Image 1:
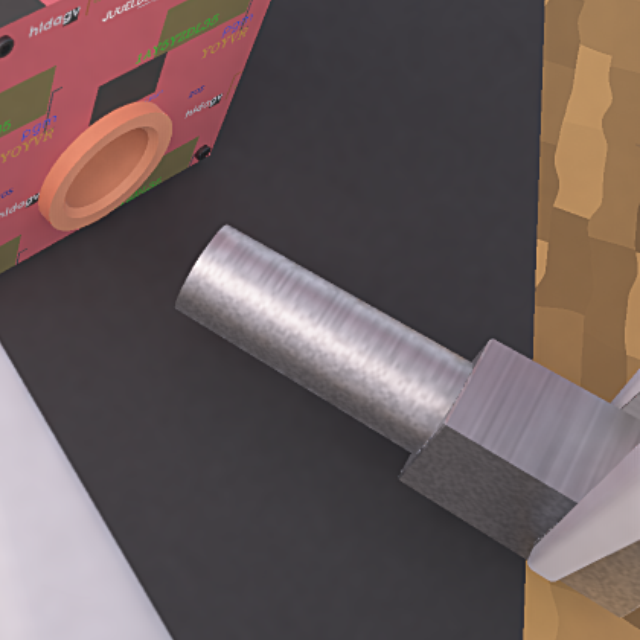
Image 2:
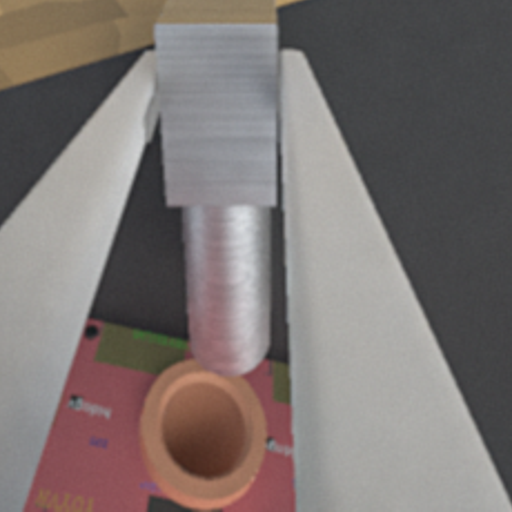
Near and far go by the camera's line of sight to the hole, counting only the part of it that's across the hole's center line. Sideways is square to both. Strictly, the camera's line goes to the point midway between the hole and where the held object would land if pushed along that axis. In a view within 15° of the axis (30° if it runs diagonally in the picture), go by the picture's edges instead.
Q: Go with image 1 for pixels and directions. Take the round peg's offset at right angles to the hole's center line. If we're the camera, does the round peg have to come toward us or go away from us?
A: toward us

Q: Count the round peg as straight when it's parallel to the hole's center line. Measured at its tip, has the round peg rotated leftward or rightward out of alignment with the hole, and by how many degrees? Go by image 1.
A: Leftward, 14.9°
